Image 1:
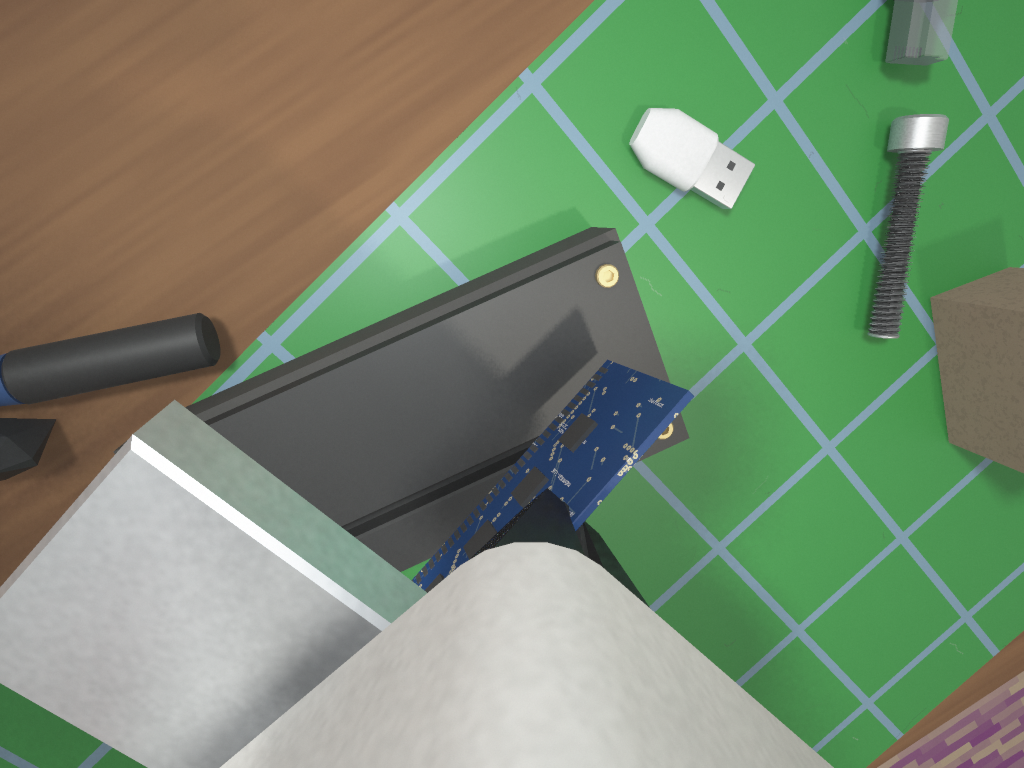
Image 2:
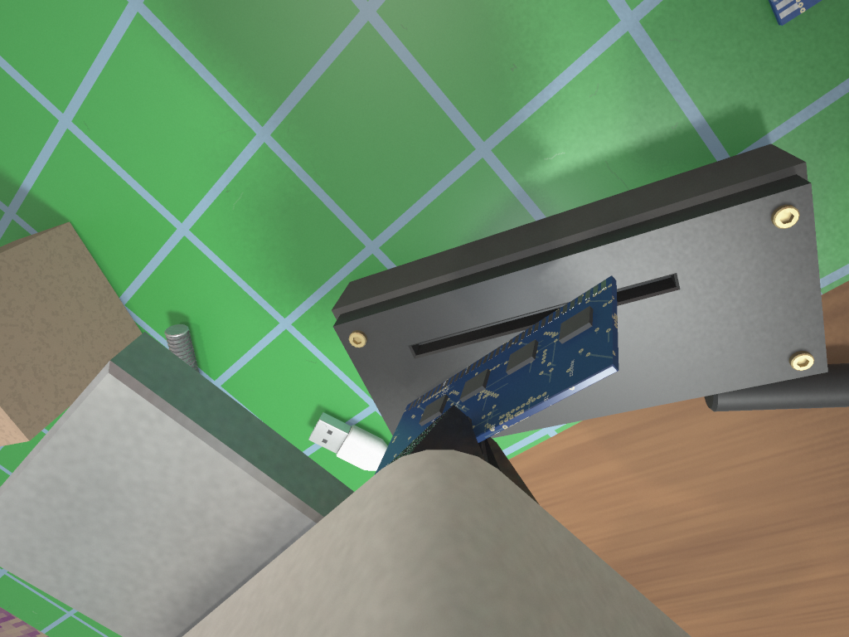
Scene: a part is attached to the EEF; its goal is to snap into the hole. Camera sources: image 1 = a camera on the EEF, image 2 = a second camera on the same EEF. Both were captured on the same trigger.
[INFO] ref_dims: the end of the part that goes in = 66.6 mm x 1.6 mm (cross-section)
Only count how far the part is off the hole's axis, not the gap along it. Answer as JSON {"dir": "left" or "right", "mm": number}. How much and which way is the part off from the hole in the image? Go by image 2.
{"dir": "left", "mm": 9}
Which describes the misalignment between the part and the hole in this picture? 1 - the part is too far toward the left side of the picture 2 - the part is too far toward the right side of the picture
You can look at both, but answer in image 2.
1
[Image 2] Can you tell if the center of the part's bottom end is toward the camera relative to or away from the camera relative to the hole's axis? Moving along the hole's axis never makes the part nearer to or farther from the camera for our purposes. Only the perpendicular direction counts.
Away
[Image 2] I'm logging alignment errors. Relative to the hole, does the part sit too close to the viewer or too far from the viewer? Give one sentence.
It sits too far from the viewer.
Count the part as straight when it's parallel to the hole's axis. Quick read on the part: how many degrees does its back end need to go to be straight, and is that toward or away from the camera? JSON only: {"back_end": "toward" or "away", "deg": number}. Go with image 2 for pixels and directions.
{"back_end": "toward", "deg": 2}
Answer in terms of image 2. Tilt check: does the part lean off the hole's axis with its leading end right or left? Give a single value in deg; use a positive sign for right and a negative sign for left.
7
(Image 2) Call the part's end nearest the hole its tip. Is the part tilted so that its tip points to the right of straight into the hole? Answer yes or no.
yes
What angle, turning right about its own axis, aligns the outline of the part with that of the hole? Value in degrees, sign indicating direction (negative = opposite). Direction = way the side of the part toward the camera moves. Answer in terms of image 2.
23
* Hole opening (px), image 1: [462, 481]
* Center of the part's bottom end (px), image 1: [506, 478]
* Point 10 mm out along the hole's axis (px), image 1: [466, 500]
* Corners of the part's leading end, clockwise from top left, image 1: [603, 363], [607, 368], [407, 594], [401, 590]
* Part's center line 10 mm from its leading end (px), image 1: [519, 495]
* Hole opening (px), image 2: [533, 319]
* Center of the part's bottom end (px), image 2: [497, 351]
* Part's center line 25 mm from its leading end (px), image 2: [477, 418]
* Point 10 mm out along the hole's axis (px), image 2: [534, 340]
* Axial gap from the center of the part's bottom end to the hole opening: 10 mm
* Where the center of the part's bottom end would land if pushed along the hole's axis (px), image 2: [499, 331]
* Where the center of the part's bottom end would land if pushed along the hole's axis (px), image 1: [499, 461]
